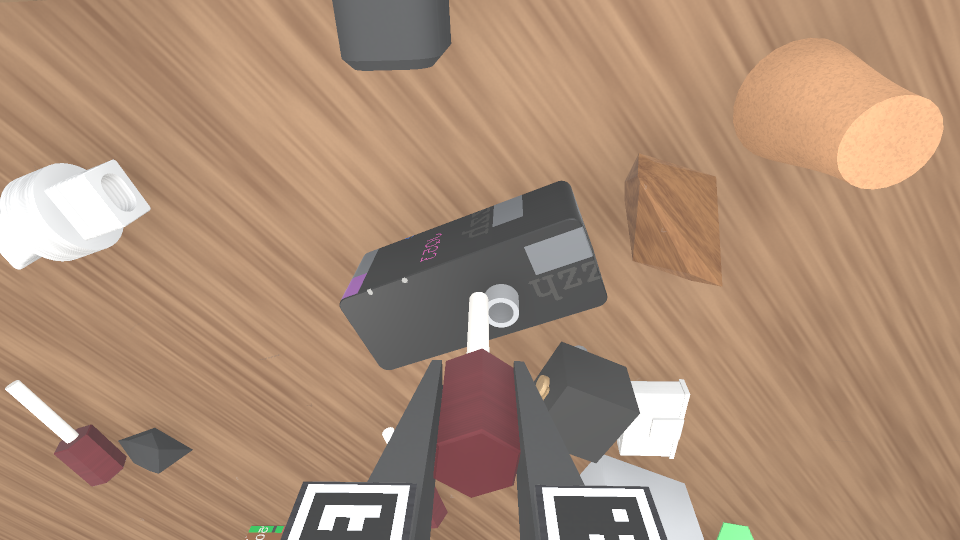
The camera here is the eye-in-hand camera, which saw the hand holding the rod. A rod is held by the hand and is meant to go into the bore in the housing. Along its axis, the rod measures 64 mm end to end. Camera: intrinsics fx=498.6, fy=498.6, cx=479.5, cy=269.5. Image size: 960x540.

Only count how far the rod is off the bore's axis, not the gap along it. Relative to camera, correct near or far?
Far
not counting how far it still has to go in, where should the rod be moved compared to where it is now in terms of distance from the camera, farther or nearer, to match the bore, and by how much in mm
farther, 4.6 mm
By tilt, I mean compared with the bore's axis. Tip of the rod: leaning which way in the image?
Left
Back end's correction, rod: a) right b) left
b
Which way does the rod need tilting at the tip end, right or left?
Right
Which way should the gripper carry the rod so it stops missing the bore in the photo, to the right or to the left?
It should carry it to the right.
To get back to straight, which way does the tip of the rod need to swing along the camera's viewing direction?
Toward the camera
